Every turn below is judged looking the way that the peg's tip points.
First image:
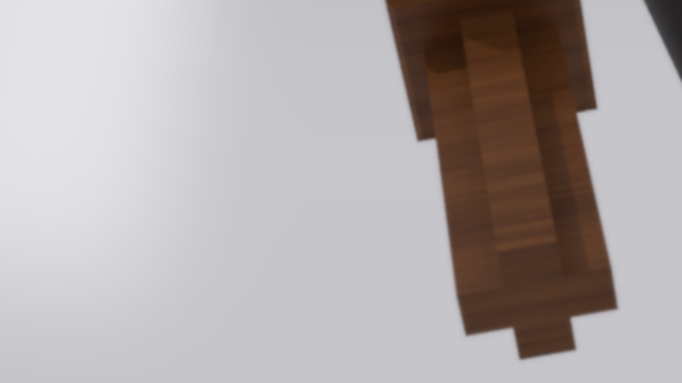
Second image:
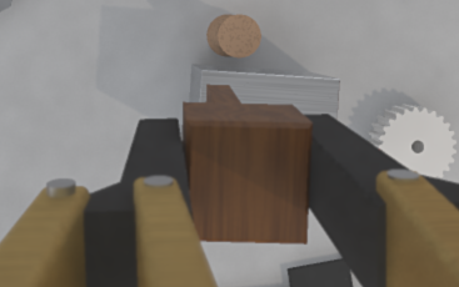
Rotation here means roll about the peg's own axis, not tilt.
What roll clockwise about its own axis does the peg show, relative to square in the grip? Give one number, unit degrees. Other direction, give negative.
3
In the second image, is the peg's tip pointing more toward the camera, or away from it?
Away
